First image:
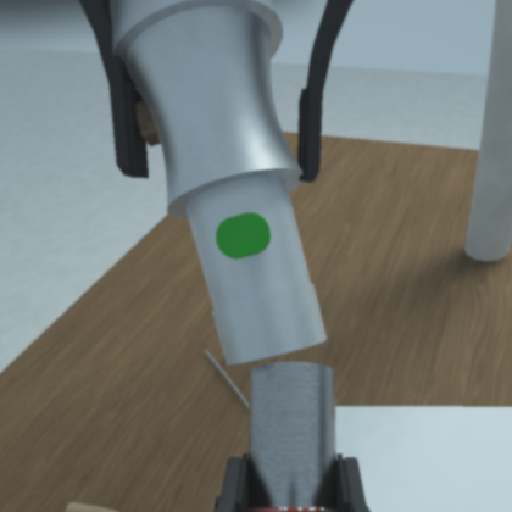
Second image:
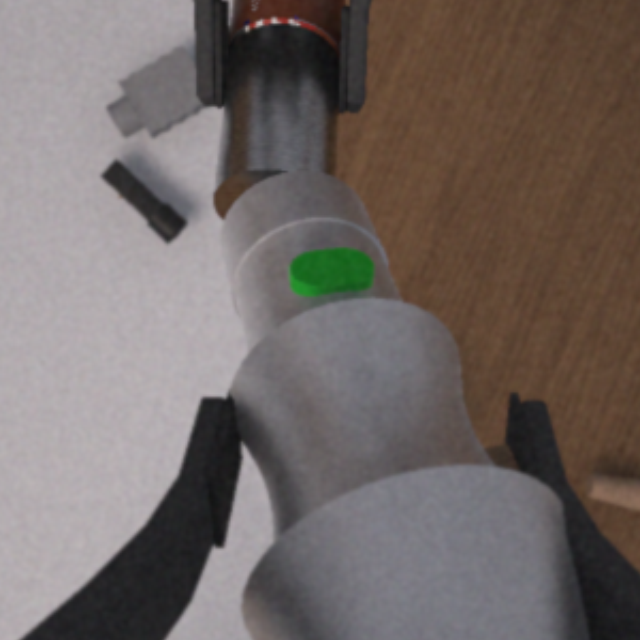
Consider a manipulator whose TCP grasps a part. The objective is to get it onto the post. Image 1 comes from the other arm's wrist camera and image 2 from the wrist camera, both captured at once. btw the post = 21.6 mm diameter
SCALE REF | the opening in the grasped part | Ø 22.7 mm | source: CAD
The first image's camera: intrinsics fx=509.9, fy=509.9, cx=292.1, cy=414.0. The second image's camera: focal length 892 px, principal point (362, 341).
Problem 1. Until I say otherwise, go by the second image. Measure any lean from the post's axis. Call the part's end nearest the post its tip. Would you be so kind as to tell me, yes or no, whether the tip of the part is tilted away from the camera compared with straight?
Yes
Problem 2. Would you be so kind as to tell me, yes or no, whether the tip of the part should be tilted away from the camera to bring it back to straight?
No
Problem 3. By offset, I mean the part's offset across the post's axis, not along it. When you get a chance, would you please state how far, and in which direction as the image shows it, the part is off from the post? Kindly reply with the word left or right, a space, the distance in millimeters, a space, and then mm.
right 4 mm
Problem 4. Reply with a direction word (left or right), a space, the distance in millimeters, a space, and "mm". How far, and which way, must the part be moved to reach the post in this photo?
left 4 mm
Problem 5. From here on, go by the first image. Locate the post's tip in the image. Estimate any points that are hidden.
(292, 373)
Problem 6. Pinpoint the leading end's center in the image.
(277, 352)
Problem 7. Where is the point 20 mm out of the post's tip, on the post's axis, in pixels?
(292, 299)
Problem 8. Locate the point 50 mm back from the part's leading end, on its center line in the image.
(223, 149)
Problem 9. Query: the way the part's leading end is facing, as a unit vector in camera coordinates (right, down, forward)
[0.25, 0.95, 0.17]
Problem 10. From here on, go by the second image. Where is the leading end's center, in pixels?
(295, 235)
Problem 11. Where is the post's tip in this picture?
(274, 207)
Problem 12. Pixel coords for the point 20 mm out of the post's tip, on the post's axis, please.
(266, 305)
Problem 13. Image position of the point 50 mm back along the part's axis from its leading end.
(365, 447)
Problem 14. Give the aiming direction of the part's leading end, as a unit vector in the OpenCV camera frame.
[-0.25, -0.66, 0.71]
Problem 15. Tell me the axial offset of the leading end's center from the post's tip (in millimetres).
6 mm
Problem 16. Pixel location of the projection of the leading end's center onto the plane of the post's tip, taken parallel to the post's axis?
(296, 208)
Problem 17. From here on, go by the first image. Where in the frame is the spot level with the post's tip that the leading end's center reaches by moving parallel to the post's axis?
(276, 374)
